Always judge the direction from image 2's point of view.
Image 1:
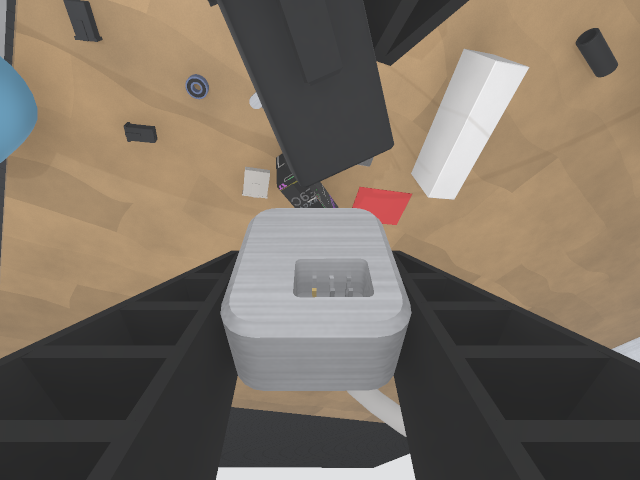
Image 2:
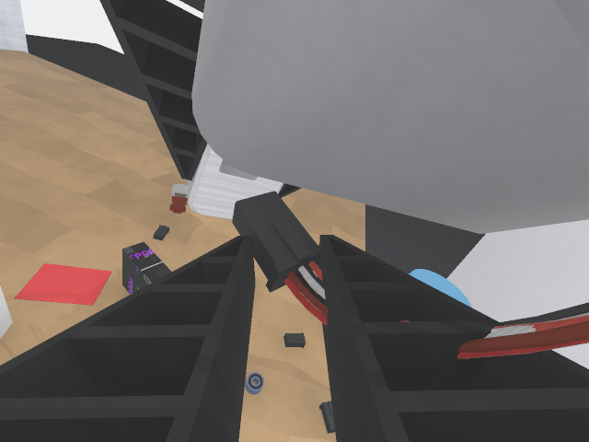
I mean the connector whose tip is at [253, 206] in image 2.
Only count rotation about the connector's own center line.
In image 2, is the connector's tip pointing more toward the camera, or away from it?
Away

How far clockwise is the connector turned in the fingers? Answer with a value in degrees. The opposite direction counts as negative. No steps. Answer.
17

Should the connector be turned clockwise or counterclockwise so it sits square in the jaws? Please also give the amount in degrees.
Counterclockwise, 17 degrees
